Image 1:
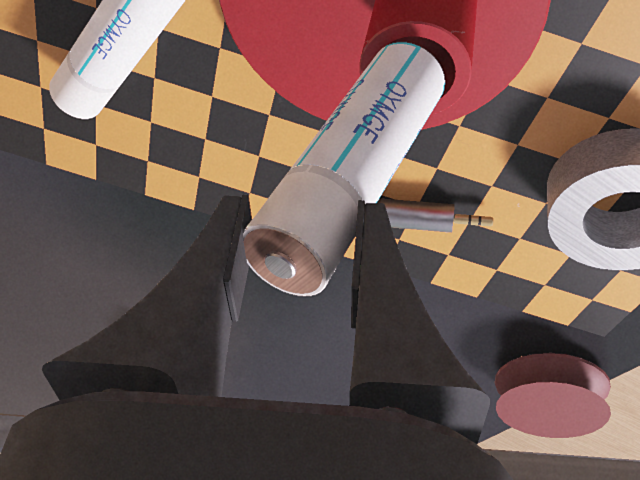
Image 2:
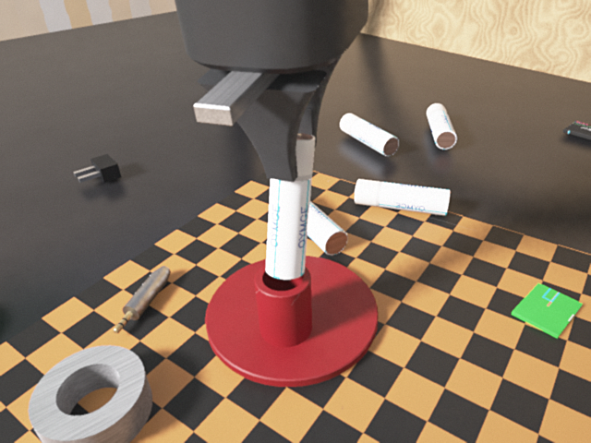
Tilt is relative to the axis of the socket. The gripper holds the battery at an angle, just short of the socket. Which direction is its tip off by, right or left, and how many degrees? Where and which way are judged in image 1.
Right, 15.0 degrees
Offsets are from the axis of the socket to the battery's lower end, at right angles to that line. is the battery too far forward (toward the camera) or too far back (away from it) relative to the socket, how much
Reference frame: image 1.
too far forward, 0.9 mm
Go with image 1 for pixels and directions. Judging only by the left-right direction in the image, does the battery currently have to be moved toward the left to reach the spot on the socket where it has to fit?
No
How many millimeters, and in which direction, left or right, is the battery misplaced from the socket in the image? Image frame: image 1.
1.3 mm, left
